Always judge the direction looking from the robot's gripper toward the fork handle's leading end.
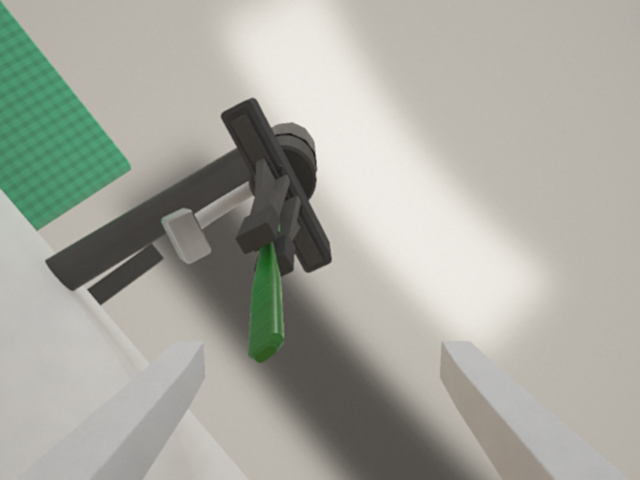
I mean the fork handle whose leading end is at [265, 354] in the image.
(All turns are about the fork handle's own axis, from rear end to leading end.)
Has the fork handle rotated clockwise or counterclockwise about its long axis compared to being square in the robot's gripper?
clockwise

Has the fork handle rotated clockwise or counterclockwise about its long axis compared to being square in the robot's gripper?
clockwise
